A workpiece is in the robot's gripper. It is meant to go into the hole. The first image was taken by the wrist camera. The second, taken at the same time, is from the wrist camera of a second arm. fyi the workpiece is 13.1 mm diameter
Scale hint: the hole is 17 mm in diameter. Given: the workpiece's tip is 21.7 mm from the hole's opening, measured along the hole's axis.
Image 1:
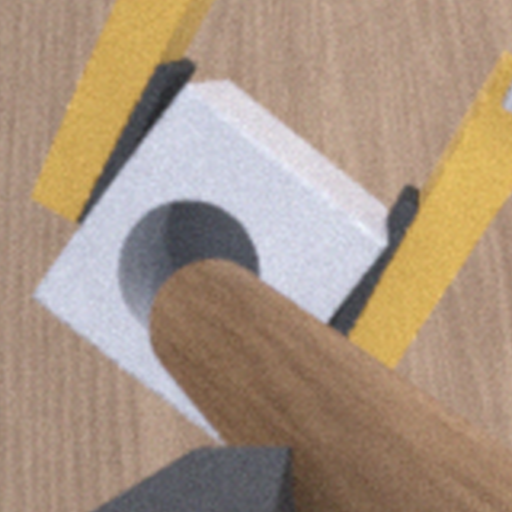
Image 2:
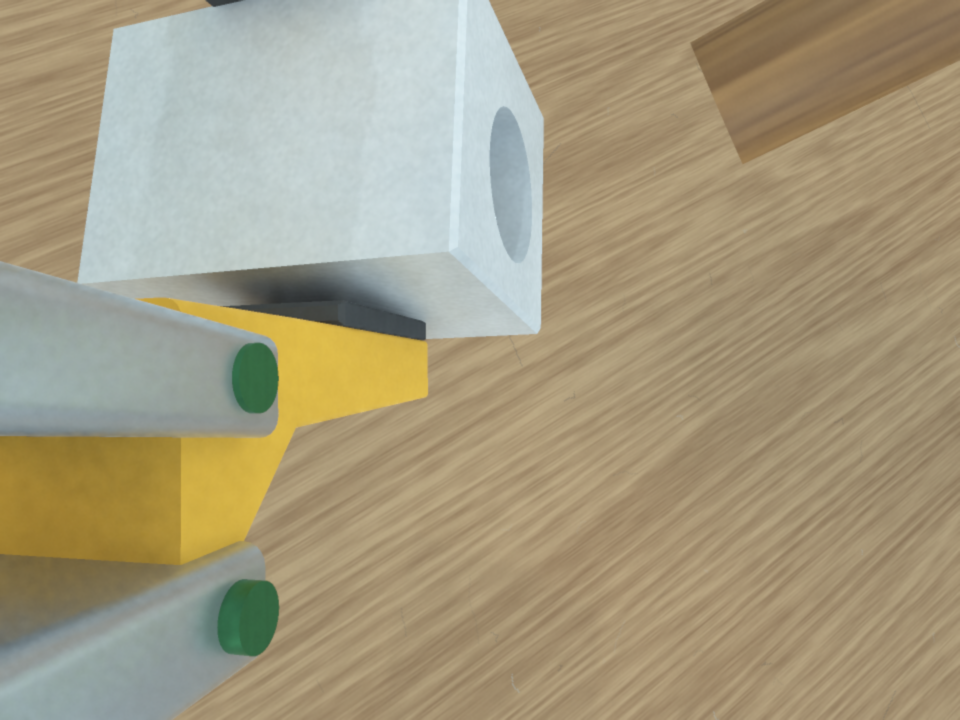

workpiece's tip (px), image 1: [211, 324]
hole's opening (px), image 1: [188, 272]
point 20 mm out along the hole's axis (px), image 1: [160, 302]
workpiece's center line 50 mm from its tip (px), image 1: [387, 484]
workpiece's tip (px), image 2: [716, 104]
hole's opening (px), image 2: [513, 186]
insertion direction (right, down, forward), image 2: [-0.95, 0.03, 0.32]
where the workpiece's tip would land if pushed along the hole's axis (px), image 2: [509, 133]
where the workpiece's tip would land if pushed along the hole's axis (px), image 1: [234, 289]

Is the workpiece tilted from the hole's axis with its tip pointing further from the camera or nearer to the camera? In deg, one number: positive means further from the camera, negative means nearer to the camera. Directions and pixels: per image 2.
2

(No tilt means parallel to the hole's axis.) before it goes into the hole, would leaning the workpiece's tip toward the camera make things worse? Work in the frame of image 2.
no

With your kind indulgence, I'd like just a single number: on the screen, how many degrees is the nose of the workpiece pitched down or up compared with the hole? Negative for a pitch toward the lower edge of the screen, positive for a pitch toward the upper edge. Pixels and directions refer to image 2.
-21°

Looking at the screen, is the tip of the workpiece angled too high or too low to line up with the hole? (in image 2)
Too low
